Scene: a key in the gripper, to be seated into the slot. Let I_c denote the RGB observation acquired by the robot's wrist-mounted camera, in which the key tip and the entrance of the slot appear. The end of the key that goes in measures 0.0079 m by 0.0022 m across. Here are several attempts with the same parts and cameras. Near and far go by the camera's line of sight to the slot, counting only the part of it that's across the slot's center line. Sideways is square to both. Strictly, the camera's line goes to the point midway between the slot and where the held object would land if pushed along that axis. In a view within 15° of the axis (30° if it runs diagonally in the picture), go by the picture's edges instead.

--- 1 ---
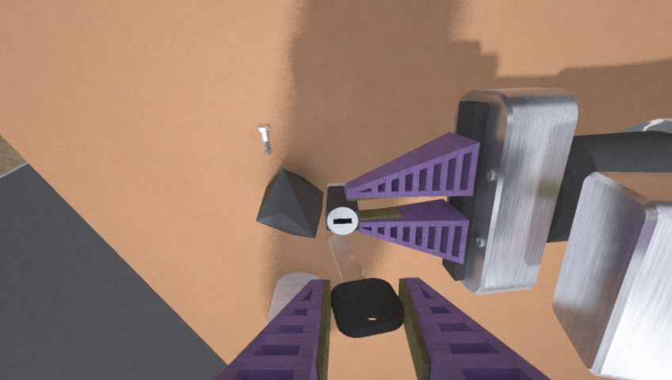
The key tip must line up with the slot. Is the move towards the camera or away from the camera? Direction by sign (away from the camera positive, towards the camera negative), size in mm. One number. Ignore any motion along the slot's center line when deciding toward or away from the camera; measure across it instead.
-2.7
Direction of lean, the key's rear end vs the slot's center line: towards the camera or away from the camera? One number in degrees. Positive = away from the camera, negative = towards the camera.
-2.6
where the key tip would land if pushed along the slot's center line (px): (336,226)

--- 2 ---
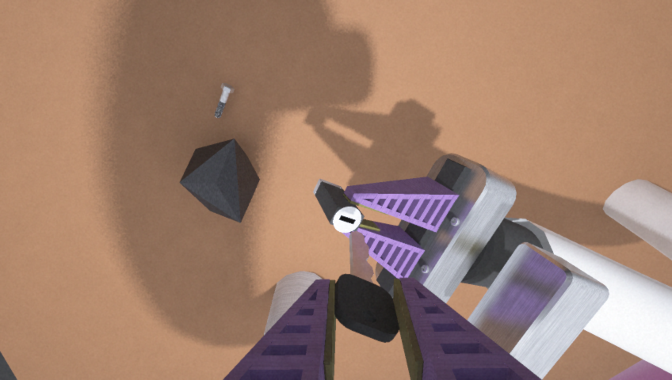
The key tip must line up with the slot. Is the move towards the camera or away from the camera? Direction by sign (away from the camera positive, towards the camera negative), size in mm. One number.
1.2
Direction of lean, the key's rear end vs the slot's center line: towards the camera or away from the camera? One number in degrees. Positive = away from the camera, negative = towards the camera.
-12.2
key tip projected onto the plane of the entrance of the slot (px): (347,217)

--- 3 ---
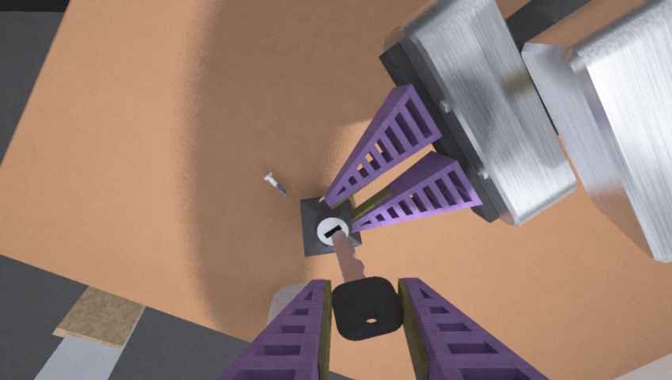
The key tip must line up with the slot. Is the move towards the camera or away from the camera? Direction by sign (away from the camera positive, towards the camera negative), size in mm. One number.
2.3
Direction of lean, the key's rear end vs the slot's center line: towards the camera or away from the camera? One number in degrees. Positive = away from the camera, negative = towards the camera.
0.2
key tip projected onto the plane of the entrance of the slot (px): (339,227)

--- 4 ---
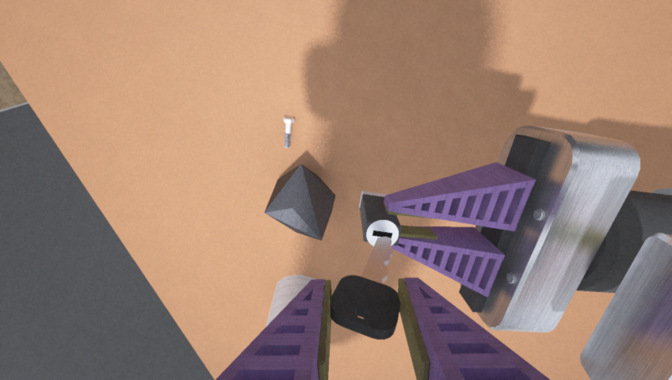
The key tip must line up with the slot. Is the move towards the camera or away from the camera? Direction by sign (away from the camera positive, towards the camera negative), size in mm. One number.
-0.8
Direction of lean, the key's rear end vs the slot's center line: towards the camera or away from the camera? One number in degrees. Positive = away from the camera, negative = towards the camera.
-7.9
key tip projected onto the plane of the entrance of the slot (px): (386,235)

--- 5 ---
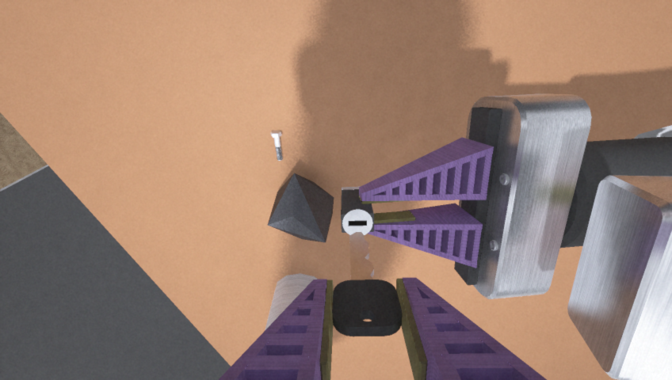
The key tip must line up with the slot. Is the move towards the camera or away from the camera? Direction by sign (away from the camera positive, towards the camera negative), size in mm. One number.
0.0
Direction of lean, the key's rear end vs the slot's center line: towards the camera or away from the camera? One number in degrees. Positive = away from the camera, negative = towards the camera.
0.0
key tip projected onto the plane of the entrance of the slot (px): (357,223)

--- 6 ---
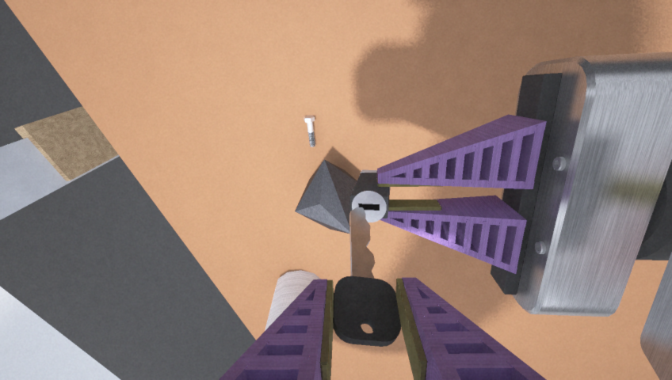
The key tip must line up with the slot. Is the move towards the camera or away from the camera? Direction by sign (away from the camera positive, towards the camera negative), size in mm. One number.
-1.8
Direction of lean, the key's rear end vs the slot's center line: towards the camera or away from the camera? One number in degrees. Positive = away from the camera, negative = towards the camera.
17.0
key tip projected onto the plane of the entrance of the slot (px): (359,208)

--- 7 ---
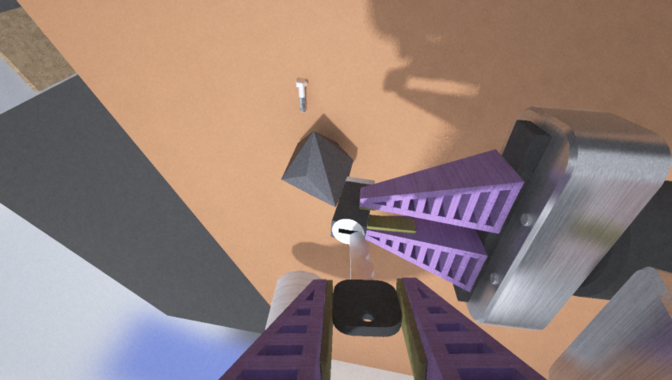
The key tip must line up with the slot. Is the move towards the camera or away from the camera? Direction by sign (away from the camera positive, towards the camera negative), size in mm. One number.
0.8
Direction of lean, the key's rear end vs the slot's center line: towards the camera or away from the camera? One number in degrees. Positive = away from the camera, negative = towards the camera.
-14.8
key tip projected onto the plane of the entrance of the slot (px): (358,233)
